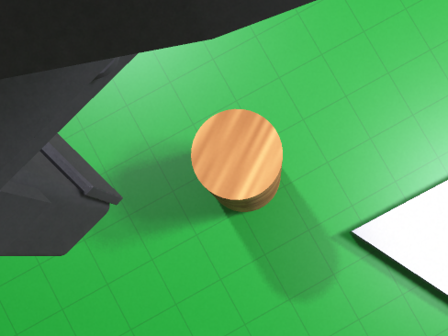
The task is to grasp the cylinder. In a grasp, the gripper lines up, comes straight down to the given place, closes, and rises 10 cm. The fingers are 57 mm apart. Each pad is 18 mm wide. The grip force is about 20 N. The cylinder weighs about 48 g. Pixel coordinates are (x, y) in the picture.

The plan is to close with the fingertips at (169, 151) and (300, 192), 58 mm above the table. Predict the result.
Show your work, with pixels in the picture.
Way in: clear.
The fingers overlap it by 24 mm from their tips.
Width at the pads: 34 mm
Once gripped, the pads press on it head-on.
Weight: about 48 g
Center of mass: (241, 166), 5 mm horizontally from the middle of where it's gripped
The pads can hold that.
Answer: It's held firmly, and lifts cleanly.
